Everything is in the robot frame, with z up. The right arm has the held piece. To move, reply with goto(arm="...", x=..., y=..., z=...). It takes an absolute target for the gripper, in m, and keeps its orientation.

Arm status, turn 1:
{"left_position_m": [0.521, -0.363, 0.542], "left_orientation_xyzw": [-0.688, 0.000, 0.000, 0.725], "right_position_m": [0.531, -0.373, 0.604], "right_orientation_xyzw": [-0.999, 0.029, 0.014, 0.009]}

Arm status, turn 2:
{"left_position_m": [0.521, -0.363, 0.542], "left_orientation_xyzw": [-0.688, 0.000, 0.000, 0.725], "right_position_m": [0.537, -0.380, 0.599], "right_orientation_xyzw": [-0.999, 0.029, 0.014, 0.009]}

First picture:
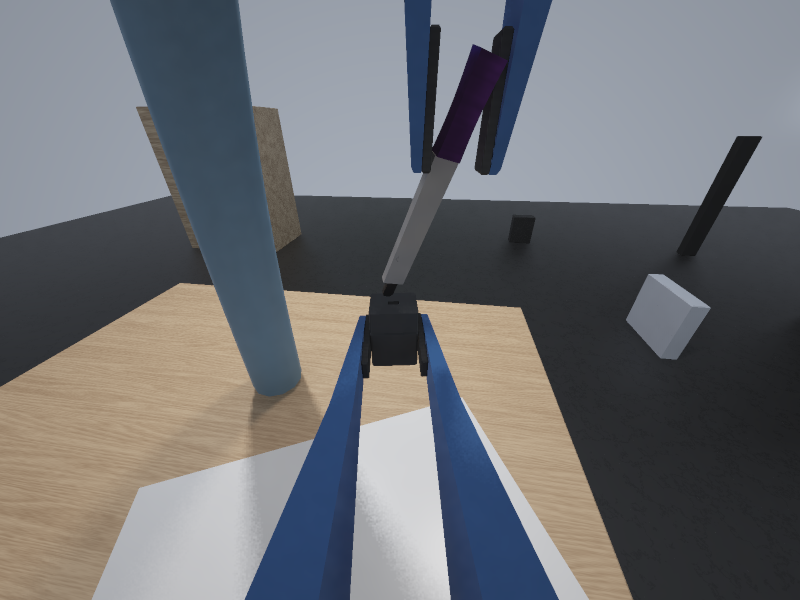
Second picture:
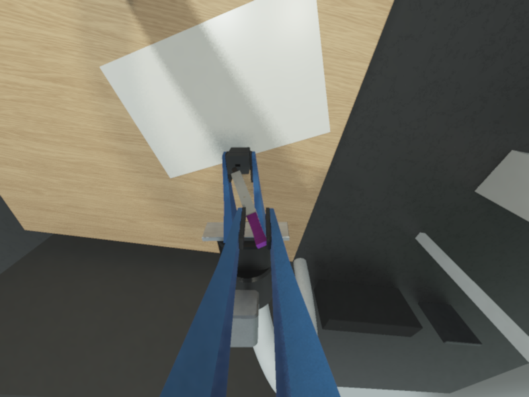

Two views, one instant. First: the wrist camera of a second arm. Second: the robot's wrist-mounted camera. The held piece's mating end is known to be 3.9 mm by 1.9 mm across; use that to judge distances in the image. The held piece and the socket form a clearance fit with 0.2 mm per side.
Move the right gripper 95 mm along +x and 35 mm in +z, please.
goto(arm="right", x=0.632, y=-0.380, z=0.634)

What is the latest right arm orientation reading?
[-0.999, 0.029, 0.014, 0.009]
